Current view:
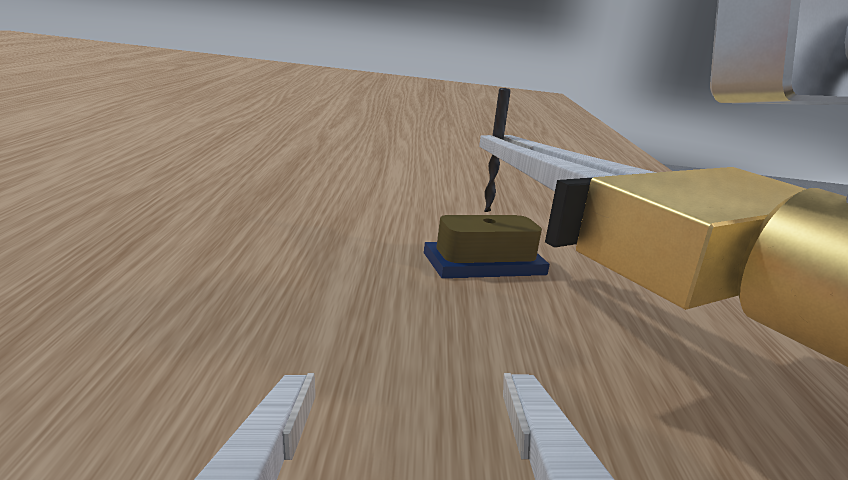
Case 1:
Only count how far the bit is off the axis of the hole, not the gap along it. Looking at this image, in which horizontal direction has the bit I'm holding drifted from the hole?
To the left.
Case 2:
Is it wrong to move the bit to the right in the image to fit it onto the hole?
No
